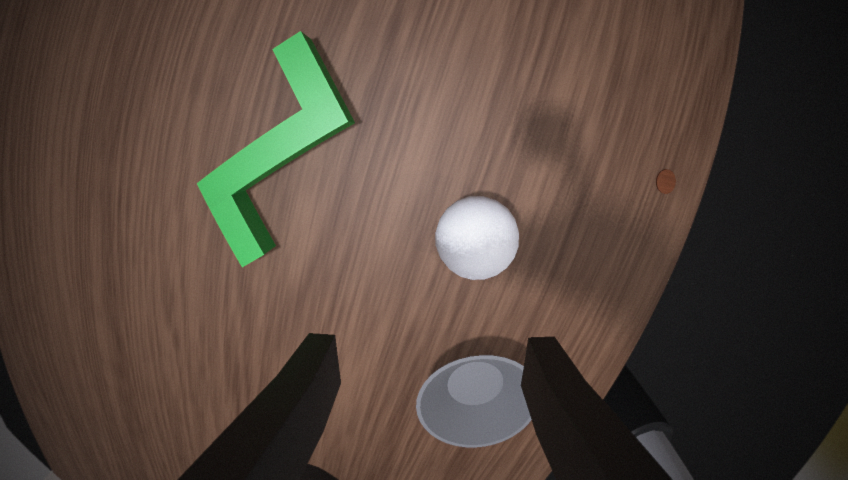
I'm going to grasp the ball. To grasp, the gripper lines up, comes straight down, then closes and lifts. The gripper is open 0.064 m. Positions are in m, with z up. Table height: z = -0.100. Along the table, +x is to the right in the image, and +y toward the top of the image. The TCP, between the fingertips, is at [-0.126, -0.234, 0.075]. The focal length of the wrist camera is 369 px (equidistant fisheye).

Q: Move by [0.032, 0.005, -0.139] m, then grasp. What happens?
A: It's held firmly, and lifts cleanly.

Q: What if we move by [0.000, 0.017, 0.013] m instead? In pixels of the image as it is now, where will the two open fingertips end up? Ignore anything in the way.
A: [322, 338] and [540, 341]

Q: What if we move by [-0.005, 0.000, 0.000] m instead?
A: [324, 359] and [509, 363]

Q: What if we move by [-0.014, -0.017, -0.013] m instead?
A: [317, 375] and [477, 381]

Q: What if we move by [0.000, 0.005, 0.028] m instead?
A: [315, 398] and [548, 402]
